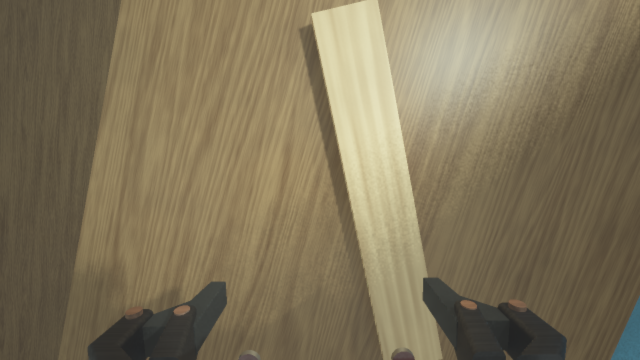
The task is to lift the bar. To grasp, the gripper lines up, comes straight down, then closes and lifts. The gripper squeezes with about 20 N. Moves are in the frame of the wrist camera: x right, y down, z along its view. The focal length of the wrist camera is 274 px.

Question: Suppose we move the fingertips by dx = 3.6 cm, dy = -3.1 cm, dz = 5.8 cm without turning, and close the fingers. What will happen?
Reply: It's held firmly, and lifts cleanly.
